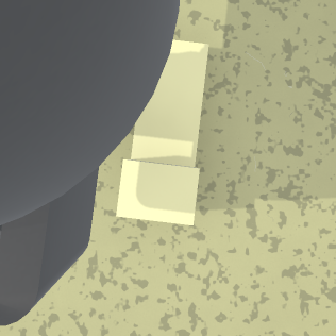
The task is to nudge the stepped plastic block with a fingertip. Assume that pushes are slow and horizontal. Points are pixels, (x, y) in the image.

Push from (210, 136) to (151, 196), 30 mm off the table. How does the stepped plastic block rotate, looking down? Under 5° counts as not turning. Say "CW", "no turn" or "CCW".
CW
